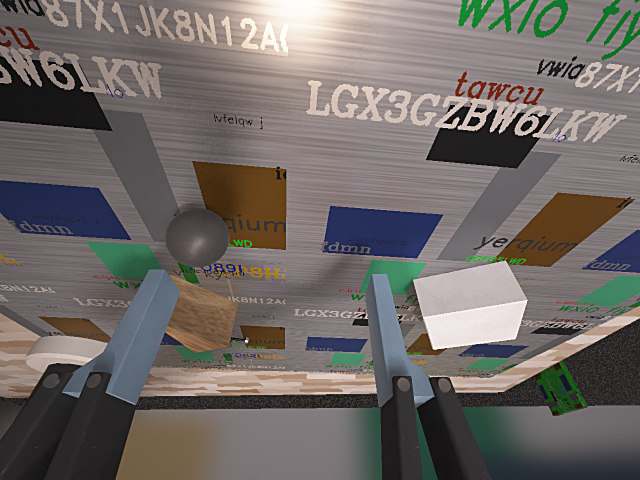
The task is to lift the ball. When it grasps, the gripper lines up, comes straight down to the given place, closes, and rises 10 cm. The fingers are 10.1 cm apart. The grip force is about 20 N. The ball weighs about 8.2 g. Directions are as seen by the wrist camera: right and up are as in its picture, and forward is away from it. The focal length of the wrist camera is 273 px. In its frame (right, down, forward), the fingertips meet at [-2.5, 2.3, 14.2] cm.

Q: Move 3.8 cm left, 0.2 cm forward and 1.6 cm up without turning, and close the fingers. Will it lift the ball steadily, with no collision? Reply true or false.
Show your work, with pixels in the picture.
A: Open fingertips: [102, 251] and [295, 255]
Their height above the table: 1.7 cm
Way in: clear.
The fingers overlap it by 1.2 cm from their tips.
Width at the pads: 2.8 cm
Once gripped, the pads press on it about 10° from head-on.
Weight: about 8.2 g
Center of mass: [198, 237], 0.6 cm horizontally from the middle of where it's gripped
The pads can hold that.
Answer: true
